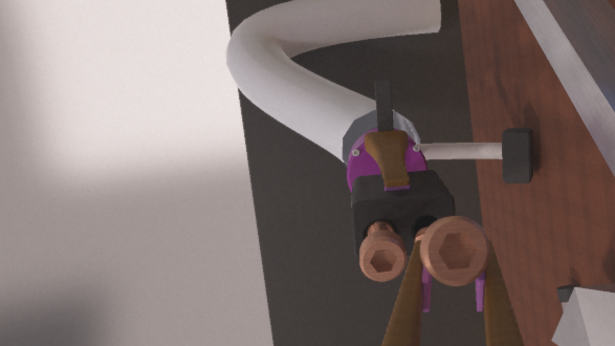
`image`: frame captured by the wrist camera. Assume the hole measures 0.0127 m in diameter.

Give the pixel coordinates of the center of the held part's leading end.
[428, 241]
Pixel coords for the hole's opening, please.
[428, 229]
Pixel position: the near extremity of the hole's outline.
[423, 217]
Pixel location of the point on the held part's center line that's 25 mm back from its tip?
[436, 243]
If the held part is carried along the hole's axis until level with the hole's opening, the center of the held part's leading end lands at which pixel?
[421, 224]
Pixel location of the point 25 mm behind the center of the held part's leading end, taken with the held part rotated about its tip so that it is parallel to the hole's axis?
[438, 267]
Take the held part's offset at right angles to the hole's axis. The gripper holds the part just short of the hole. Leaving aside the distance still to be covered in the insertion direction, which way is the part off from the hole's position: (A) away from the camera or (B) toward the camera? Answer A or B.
B
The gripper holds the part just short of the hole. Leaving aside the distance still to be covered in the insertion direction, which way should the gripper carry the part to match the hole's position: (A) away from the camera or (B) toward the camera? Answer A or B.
A
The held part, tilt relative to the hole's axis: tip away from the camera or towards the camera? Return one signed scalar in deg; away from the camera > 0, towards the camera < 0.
19
